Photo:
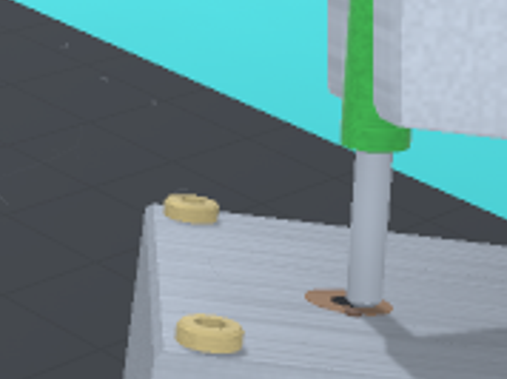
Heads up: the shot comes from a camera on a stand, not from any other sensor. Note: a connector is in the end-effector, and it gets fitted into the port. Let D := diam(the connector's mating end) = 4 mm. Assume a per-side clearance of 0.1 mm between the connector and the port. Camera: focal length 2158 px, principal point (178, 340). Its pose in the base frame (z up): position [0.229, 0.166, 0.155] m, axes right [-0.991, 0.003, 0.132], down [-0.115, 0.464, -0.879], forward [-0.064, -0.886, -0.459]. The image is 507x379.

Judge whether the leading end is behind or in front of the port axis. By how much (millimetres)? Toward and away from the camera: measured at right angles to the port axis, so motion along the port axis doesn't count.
In front, 0.8 mm
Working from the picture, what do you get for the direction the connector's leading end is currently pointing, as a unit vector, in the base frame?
[-0.09, 0.17, -0.98]
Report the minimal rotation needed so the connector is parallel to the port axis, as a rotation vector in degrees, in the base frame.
[1, -5, -1]
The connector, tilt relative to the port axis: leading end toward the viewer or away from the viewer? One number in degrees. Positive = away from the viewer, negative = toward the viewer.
1.9
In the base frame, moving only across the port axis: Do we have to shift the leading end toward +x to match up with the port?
Yes
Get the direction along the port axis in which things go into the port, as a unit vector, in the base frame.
[0.00, 0.19, -0.98]
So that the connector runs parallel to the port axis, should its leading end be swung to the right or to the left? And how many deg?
Left, 4.8°
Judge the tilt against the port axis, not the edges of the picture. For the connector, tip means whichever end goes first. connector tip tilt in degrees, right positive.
4.8
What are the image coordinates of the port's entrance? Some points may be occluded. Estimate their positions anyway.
(348, 302)
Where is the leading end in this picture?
(363, 304)
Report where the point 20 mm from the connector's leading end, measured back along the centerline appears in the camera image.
(376, 126)
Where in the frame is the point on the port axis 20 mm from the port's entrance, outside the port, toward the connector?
(376, 125)
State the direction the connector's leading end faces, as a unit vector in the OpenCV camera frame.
[-0.04, 0.95, 0.31]
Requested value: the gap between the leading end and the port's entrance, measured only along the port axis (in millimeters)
0.3 mm
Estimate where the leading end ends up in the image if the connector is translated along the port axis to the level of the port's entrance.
(363, 306)
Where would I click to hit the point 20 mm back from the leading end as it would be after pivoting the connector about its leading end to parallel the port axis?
(391, 127)
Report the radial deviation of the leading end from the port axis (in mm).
1.9 mm
